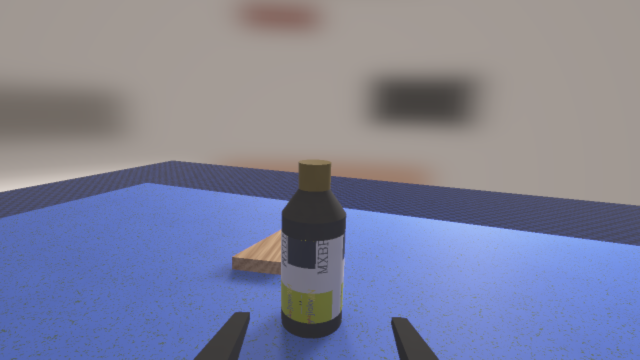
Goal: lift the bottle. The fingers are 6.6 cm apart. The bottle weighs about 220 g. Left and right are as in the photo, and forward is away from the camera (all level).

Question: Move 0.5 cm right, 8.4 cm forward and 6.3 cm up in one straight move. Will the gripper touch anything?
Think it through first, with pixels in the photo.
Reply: Path of the gripper's tip: (320, 317) to (329, 157)
Height above the table: 10.0 cm to 16.3 cm
Nothing is in the way.
Answer: No.

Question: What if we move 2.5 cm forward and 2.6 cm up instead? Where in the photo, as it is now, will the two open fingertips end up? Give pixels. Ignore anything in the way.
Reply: (259, 242) and (384, 246)

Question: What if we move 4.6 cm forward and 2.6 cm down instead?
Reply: (266, 307) and (372, 311)

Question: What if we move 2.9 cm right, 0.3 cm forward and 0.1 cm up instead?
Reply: (311, 311) and (450, 315)

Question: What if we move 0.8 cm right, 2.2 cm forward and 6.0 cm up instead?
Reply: (273, 181) and (407, 185)
